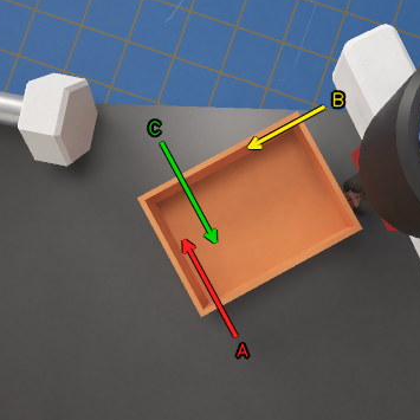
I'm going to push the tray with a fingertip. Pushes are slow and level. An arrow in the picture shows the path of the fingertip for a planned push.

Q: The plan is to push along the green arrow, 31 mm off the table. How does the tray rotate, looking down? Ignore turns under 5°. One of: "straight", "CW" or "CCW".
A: CCW
